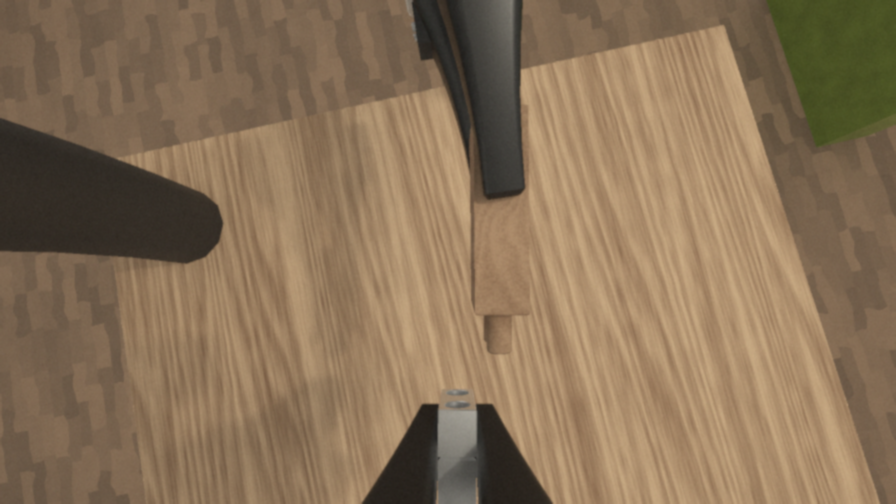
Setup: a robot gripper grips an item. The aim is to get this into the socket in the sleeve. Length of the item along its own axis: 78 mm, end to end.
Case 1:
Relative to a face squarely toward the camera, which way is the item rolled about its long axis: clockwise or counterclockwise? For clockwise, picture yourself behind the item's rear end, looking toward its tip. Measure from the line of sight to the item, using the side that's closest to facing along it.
Counterclockwise
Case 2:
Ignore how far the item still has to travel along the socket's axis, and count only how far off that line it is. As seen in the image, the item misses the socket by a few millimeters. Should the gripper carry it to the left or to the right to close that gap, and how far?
To the left, 14.1 mm
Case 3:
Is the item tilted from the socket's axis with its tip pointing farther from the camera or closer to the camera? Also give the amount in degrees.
Farther, 5°
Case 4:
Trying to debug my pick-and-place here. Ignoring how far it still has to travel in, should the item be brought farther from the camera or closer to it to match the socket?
Farther
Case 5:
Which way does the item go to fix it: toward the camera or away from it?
Away from the camera, 3.1 mm.
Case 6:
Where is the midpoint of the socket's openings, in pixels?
[457, 398]
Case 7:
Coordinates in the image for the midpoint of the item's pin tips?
[497, 346]
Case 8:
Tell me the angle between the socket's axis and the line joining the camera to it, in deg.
76°
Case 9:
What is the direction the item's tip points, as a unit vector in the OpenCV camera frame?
[0.01, 1.00, 0.01]
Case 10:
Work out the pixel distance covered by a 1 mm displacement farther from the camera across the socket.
0.7
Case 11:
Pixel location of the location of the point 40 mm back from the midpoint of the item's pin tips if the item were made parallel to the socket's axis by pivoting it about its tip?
[496, 233]
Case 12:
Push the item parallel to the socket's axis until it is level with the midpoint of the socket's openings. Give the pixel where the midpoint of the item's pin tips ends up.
[497, 400]
